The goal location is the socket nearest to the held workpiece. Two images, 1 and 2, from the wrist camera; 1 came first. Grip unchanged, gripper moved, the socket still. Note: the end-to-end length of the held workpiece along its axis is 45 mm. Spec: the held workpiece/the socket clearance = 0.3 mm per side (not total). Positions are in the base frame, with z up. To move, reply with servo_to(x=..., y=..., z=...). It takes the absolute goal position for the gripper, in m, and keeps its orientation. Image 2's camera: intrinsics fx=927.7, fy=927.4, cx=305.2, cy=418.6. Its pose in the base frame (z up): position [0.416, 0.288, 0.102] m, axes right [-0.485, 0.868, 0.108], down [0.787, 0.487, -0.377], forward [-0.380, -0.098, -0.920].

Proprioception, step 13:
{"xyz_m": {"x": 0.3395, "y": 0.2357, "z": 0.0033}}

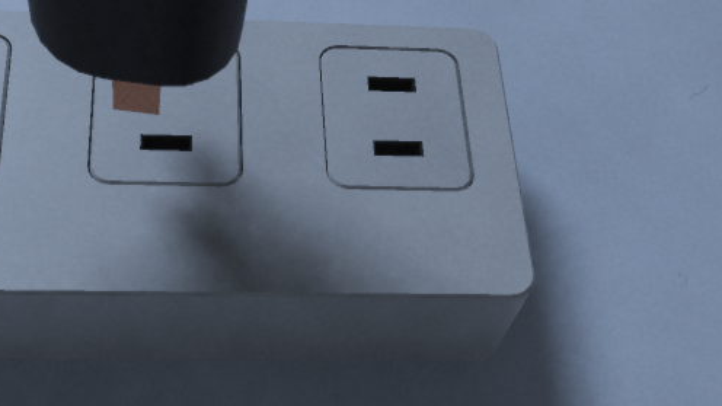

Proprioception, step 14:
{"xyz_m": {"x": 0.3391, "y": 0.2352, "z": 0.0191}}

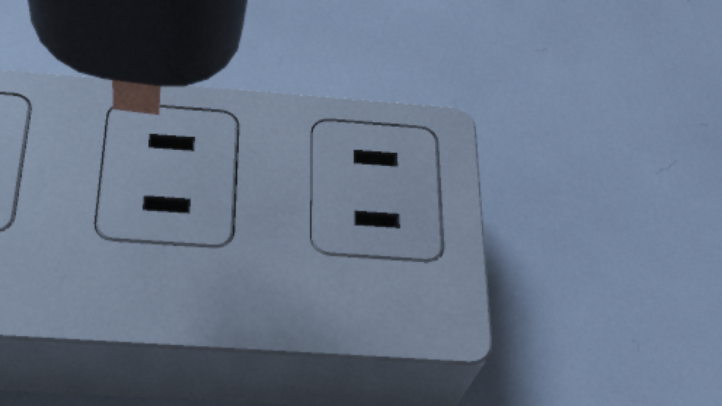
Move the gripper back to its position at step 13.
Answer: servo_to(x=0.3395, y=0.2357, z=0.0033)
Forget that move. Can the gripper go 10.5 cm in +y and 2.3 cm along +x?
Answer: servo_to(x=0.3621, y=0.3402, z=0.0191)
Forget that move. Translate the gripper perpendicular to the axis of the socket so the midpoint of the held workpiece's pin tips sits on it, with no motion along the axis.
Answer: servo_to(x=0.3356, y=0.2370, z=0.0191)
